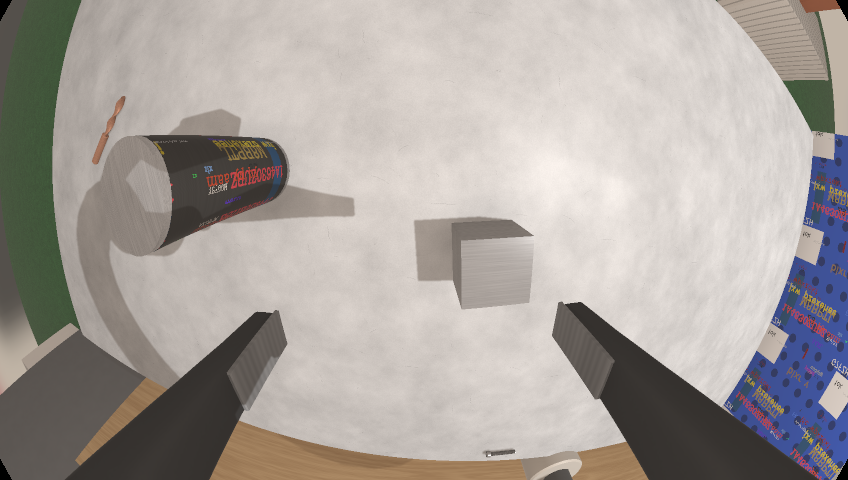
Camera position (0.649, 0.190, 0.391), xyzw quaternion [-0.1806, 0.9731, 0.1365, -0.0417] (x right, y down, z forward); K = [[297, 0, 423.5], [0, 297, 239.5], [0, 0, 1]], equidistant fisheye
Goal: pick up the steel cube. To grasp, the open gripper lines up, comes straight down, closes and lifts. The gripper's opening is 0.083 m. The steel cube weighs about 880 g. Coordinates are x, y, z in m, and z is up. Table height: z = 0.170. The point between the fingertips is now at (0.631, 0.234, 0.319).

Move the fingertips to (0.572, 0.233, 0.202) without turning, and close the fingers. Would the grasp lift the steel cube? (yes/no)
yes

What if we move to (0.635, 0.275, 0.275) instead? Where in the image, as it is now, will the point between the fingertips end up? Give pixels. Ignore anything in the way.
(379, 342)

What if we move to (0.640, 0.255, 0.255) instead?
(385, 285)
